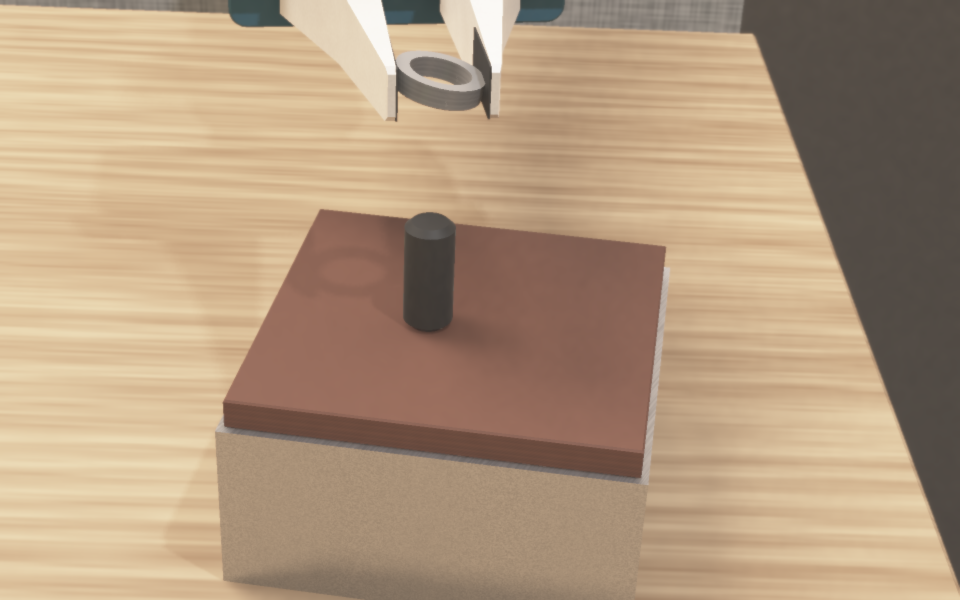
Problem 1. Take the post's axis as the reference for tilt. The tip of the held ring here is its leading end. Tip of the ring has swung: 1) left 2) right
1
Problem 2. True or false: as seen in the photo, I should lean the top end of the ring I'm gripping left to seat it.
True
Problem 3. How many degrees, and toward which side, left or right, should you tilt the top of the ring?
12 degrees, left
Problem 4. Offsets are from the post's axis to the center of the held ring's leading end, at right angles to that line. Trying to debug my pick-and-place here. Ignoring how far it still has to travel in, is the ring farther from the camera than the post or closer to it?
Closer
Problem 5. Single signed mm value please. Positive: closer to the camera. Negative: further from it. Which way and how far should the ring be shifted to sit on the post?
-3
